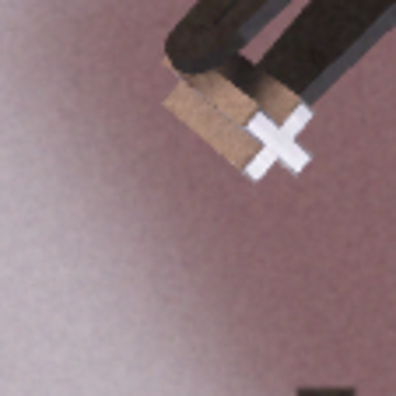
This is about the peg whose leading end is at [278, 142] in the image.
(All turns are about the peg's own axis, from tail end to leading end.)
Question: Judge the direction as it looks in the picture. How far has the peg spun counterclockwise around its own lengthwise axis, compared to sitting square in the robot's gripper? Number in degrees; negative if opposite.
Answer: 18.4

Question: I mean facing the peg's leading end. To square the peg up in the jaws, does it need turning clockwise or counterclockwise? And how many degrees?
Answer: 18.4° clockwise
